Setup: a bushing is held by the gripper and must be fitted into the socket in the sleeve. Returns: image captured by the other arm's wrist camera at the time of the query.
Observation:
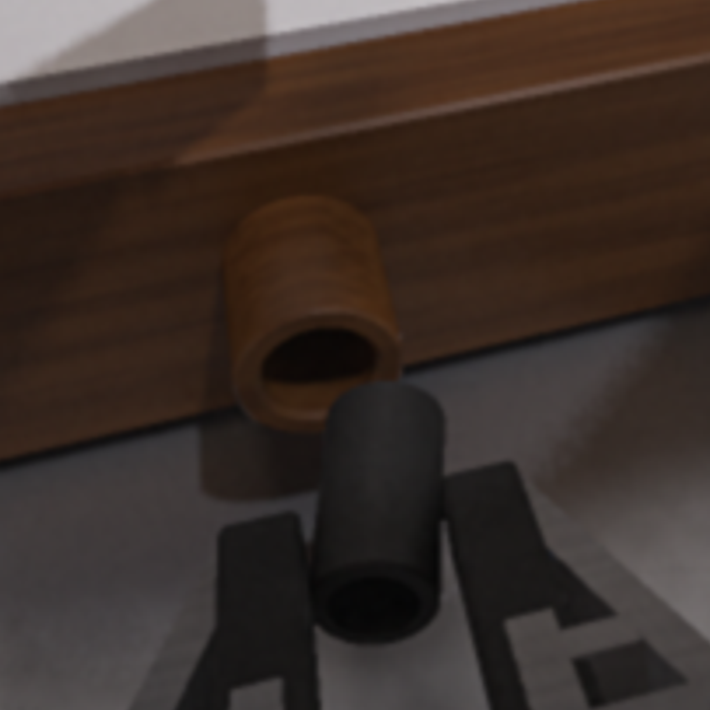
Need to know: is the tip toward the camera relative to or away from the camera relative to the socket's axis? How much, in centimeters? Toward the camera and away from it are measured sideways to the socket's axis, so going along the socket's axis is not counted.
Toward, 0.44 cm
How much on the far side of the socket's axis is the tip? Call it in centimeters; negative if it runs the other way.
-0.44
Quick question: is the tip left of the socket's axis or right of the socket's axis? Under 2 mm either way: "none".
Right
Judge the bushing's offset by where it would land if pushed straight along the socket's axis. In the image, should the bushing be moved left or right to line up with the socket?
Left
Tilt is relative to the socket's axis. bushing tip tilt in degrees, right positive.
11
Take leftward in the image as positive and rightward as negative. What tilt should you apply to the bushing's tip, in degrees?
11°
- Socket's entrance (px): [320, 373]
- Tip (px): [385, 422]
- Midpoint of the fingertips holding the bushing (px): [375, 532]
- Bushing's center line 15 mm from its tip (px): [376, 563]
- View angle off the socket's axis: 45 degrees
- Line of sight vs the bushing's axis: 48 degrees
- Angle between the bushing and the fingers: 25 degrees
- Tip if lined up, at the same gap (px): [335, 469]
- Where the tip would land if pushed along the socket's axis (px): [366, 329]
